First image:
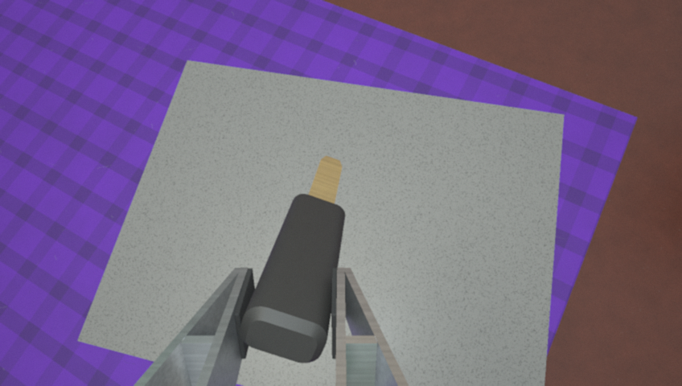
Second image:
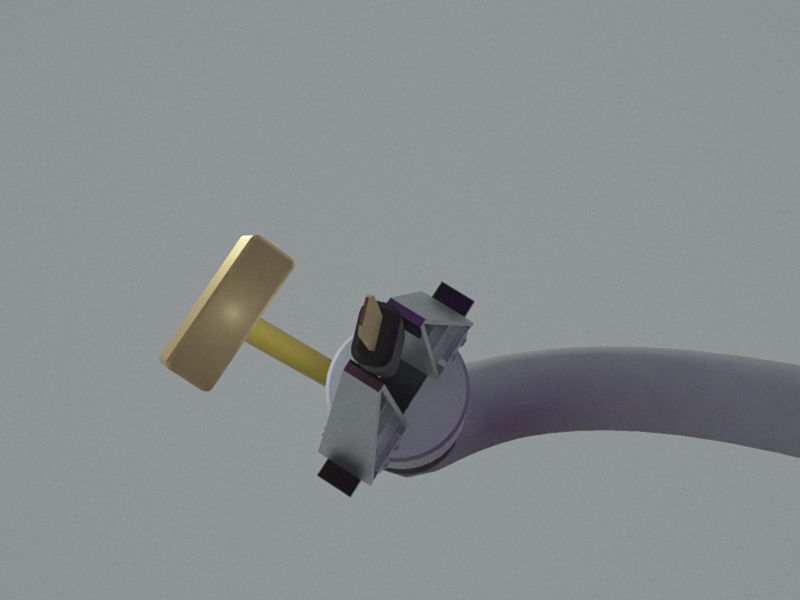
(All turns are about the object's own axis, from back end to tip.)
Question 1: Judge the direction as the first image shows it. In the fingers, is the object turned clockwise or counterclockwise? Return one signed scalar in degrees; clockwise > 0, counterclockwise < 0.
19
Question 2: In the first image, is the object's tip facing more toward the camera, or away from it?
away
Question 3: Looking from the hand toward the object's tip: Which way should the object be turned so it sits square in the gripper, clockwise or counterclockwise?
counterclockwise
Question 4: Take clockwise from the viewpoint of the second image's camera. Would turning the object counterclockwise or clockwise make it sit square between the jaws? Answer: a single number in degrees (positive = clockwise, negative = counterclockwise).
19
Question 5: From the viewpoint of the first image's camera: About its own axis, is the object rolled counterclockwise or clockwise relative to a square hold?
clockwise
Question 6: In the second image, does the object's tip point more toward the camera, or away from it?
toward
